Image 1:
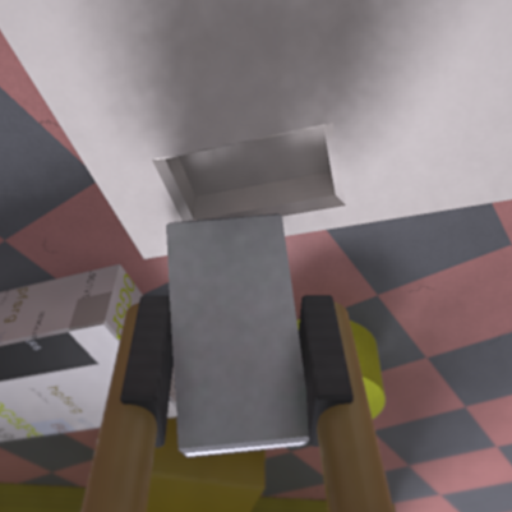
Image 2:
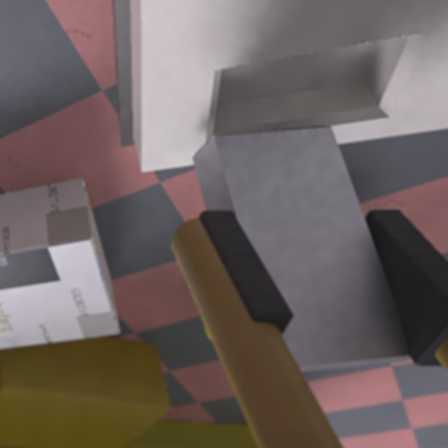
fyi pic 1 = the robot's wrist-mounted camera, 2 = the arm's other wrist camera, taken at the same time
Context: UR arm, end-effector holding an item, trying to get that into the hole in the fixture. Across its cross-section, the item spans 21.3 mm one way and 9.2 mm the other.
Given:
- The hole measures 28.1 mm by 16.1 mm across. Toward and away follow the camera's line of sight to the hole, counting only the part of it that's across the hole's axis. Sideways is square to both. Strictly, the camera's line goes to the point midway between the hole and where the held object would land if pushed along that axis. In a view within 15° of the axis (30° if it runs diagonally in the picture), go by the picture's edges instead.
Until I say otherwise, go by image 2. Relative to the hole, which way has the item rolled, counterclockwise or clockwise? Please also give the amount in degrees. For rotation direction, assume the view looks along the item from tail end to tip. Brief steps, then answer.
Across its tip, its midline runs from (205, 143) to (309, 134)
Matched to the hole, that would run from (201, 148) to (316, 128)
So it's rolled about 15° clockwise
=> clockwise, 15 degrees
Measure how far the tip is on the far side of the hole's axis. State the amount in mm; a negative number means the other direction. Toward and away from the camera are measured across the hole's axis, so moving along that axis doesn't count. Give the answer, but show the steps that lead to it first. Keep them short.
Image 2: tip at (258, 138), hole at (305, 94)
Image 1: tip at (224, 226), hole at (252, 183)
Let g be the gap along the axis, d the offset away from image 2's camera, and s the offset to the right in image 2
s ≈ -9.6 mm
In image 2 it looks 3.9 mm out along the axis: 0.77 g + 0.63 d + 0.03 s = 3.9
In image 1 it looks -5.4 mm across the axis (right is positive): 0.61 d + 0.79 s = -5.4
Solving: g = 2.5 mm, d = 3.6 mm
=> +3.6
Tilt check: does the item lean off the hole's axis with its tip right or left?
right
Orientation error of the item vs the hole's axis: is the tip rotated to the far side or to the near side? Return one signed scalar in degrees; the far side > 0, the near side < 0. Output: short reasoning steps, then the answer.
If it were straight, the item would be seen about 53° from end-on
It's seen about 71° from end-on
Its tail end leans 71 - 53 = 18° to the far side, so its tip points to the near side
=> -18
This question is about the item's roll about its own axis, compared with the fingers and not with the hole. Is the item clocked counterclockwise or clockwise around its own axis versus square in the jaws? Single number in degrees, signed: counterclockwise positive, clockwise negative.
-1
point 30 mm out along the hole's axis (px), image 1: (251, 323)
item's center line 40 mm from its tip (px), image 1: (245, 444)
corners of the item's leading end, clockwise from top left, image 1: (170, 222), (276, 213), (273, 230), (174, 238)
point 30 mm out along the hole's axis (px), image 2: (382, 239)
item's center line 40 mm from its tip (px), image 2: (327, 364)
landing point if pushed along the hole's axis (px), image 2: (253, 129)
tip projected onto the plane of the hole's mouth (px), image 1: (224, 217)
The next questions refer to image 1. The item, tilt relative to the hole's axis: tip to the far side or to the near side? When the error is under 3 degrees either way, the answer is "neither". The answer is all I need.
near side
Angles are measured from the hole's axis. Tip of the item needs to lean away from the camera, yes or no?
Yes
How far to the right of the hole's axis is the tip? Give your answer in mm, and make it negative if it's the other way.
-5.1
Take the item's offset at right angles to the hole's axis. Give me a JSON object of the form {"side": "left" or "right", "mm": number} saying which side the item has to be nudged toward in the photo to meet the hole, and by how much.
{"side": "right", "mm": 5.1}
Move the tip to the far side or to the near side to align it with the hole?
near side
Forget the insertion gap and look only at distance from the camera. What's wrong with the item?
Too far from the camera.
